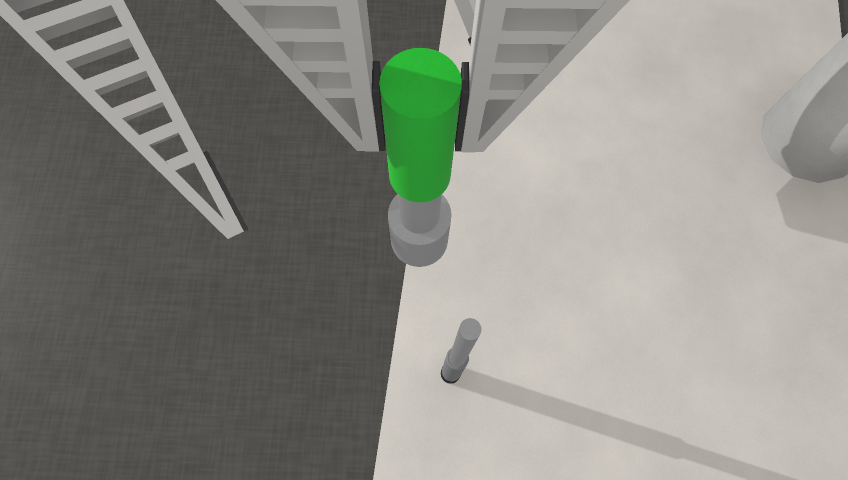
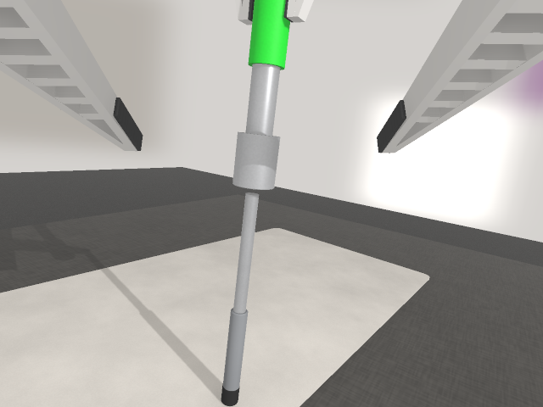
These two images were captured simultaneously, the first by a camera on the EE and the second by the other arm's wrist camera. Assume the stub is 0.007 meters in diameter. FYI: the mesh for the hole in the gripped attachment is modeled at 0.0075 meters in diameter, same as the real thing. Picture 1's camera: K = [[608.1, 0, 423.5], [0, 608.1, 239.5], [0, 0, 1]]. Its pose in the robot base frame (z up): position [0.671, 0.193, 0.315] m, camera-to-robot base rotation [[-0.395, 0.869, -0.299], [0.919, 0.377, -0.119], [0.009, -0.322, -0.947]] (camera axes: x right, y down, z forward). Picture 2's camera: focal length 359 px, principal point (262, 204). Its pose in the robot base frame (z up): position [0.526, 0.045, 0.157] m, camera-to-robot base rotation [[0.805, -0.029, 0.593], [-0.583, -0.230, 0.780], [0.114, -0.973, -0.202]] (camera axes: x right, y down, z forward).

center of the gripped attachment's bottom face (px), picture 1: (419, 239)
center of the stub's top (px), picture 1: (470, 329)
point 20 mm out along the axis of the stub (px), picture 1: (476, 316)
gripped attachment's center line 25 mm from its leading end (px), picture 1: (419, 210)
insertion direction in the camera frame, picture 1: [-0.01, 0.32, 0.95]
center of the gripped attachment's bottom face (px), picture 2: (253, 185)
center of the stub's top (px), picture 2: (252, 193)
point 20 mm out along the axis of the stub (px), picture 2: (256, 155)
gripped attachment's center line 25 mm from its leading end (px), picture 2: (259, 126)
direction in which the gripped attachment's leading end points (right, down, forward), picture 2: [-0.11, 0.97, 0.20]
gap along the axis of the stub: 9.1 mm
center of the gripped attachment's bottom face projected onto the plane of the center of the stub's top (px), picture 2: (251, 206)
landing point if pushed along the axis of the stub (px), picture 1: (419, 248)
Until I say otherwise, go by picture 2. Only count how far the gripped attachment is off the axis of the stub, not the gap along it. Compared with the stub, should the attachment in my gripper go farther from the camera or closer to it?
It should go farther from the camera.
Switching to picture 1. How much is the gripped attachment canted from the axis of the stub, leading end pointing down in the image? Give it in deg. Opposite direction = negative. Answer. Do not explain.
0
